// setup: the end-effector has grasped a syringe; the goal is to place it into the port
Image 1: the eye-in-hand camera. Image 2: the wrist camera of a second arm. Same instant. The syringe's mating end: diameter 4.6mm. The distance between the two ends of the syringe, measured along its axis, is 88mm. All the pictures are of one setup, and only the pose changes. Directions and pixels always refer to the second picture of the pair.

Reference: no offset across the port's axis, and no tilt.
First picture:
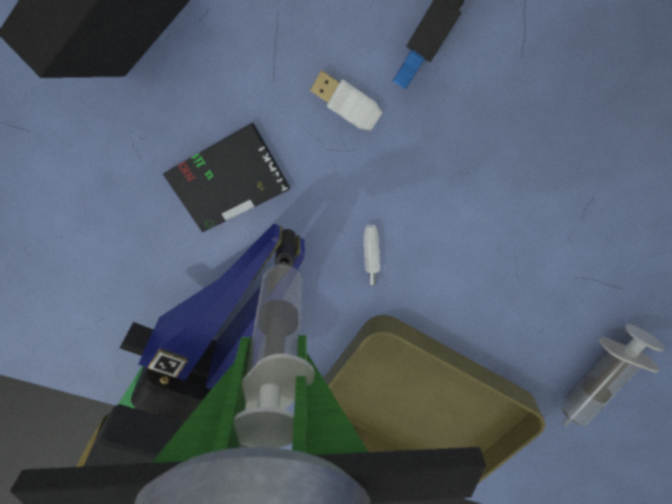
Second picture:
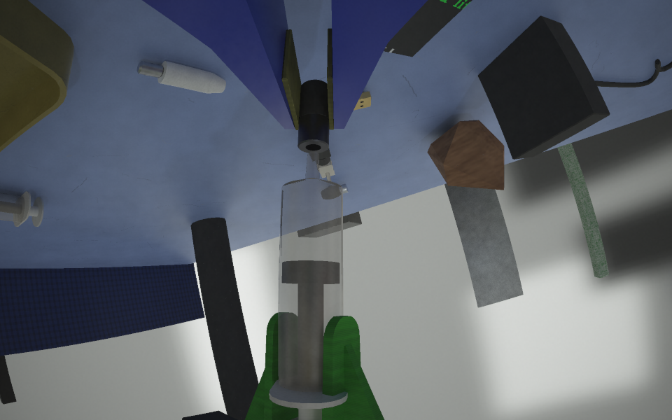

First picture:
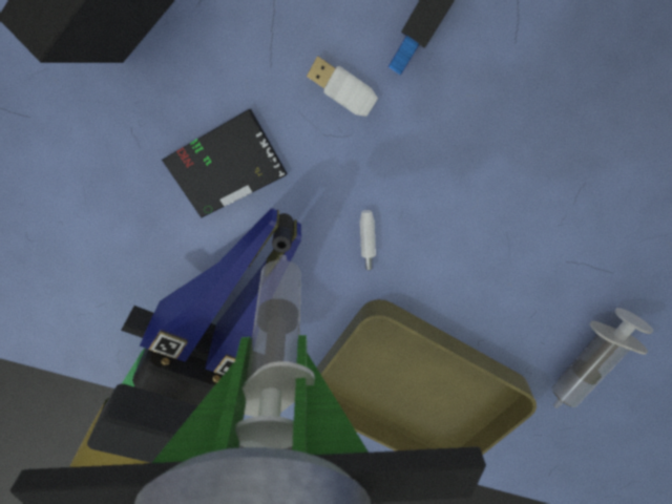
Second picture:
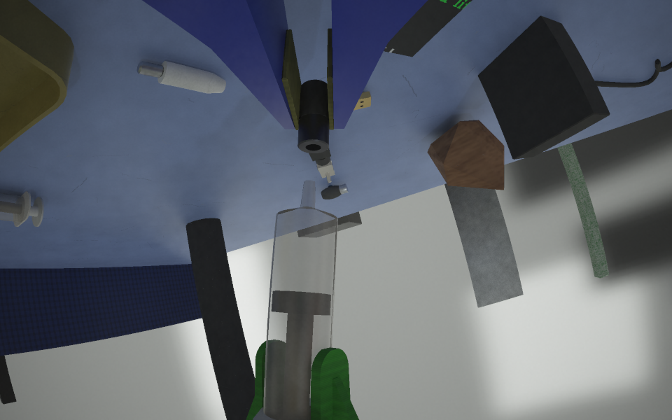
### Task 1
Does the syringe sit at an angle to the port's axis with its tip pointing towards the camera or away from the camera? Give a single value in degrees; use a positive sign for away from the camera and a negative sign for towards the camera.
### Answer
3.2
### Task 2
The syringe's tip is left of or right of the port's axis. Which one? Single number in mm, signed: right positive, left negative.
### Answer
-0.9
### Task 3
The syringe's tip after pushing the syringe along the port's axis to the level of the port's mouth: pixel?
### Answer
[310, 149]

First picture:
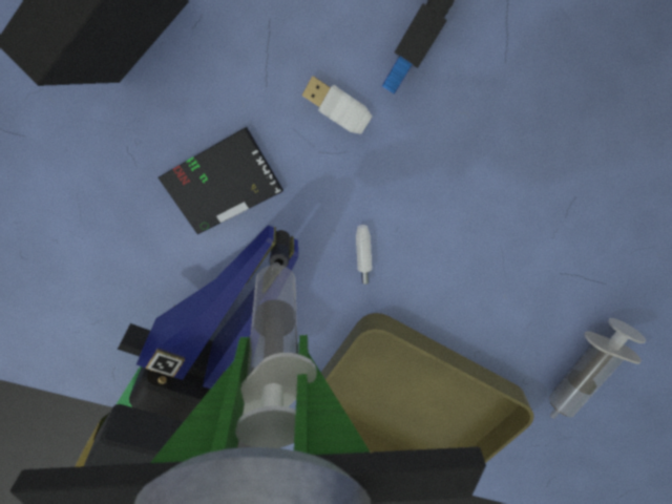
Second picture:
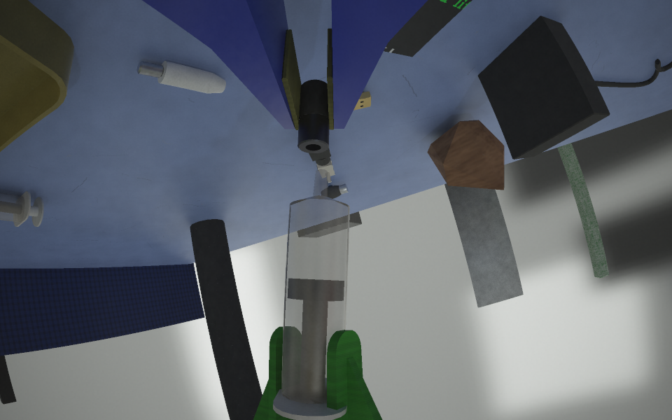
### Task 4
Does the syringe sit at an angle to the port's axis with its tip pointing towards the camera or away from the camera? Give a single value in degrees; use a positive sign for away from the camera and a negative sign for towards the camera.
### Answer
-1.7
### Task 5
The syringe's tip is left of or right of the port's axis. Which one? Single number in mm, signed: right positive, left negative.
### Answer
2.8
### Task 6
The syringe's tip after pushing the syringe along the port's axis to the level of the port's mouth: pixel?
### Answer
[321, 150]

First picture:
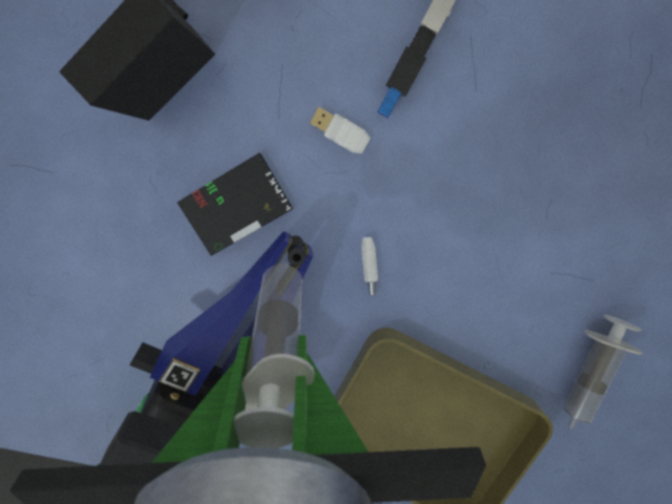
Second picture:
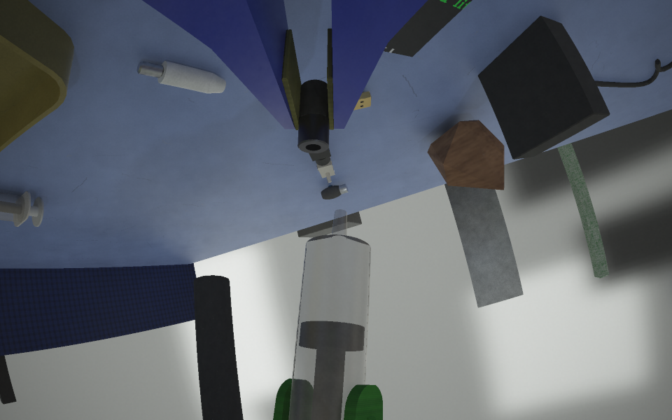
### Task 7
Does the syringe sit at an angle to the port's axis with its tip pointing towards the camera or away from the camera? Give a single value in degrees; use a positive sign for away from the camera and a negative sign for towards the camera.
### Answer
14.2
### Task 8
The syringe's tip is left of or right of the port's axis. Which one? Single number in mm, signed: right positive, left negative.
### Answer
8.8
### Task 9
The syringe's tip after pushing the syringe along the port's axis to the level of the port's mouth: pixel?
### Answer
[340, 148]

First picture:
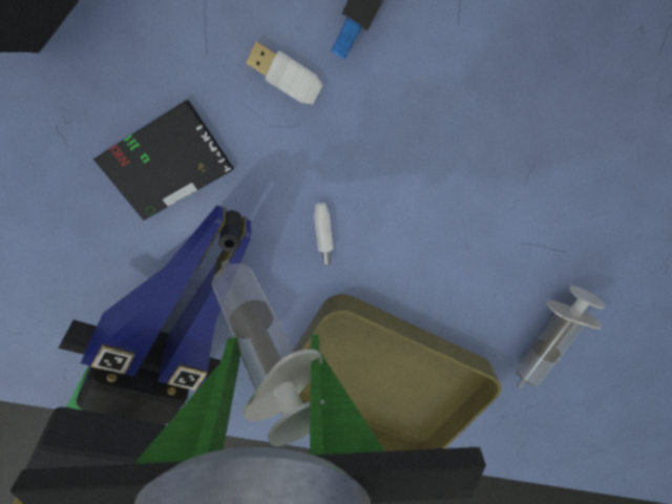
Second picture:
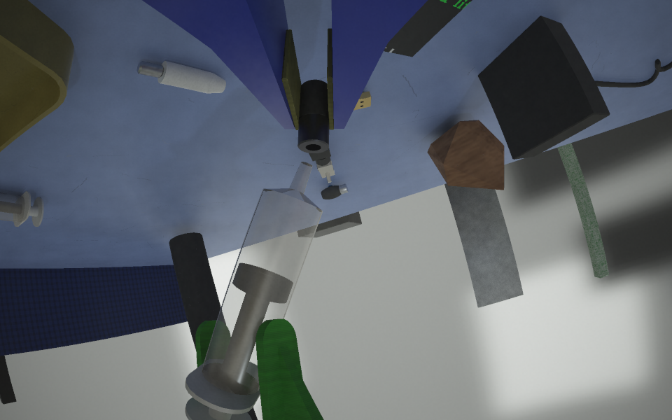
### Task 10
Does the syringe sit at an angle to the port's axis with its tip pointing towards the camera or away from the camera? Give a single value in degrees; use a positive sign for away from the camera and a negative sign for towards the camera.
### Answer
-9.0
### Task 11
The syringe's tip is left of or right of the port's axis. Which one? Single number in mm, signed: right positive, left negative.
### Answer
-1.9
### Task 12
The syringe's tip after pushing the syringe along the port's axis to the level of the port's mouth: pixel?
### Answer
[307, 139]

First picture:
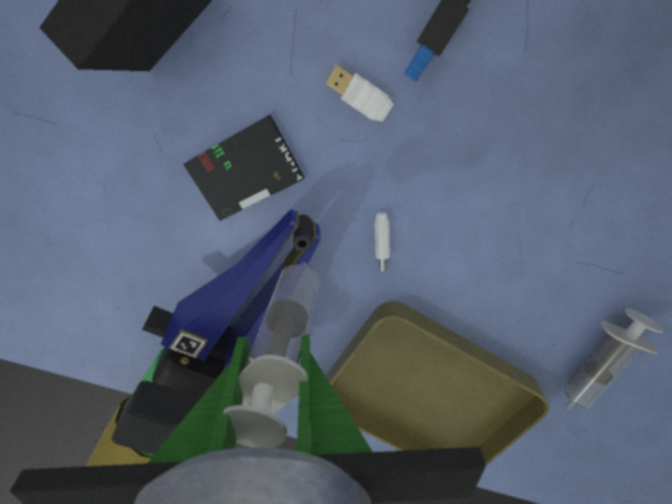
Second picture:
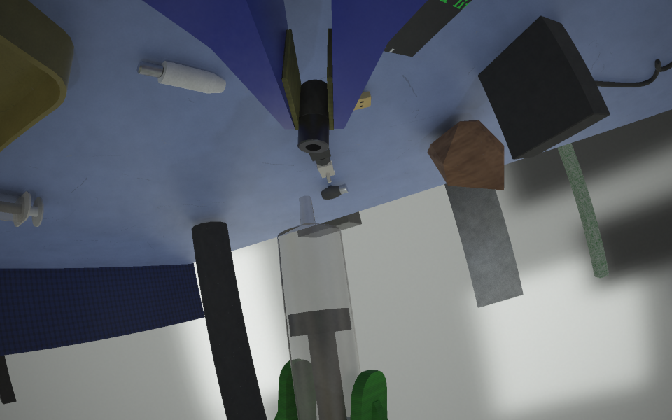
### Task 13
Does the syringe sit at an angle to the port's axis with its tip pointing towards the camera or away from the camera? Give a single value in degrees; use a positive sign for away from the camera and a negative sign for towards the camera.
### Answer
6.9
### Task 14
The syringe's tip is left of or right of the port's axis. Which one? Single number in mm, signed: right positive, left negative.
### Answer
-2.1
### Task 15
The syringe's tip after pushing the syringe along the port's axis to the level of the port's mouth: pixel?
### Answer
[306, 147]
